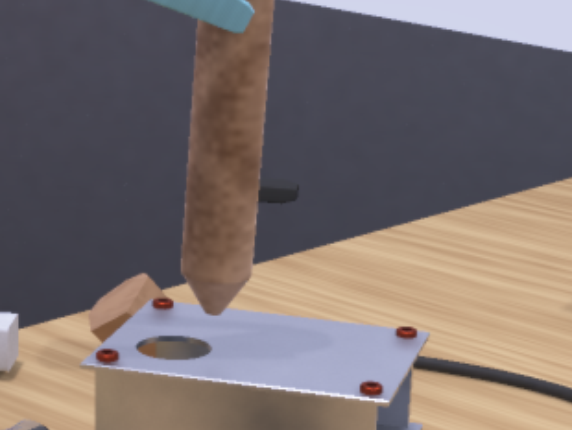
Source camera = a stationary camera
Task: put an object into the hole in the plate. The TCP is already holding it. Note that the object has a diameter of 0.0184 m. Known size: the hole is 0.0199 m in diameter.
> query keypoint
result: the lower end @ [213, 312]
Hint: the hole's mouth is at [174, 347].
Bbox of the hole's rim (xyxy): [135, 335, 211, 360]
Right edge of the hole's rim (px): [212, 348]
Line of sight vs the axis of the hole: 71.4 degrees
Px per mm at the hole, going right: 3.8
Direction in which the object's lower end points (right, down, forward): [-0.10, 0.93, 0.37]

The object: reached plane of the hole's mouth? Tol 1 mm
No
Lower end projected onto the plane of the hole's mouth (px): [211, 349]

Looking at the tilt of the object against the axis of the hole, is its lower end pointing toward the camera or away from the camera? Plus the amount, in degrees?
1.7 degrees away

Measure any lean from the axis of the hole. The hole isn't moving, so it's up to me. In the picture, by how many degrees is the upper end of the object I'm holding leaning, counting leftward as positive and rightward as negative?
-2.3°

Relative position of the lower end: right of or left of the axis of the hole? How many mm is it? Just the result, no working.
9.9 mm right

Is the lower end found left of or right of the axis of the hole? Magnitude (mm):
9.9 mm right
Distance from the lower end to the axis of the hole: 9.9 mm
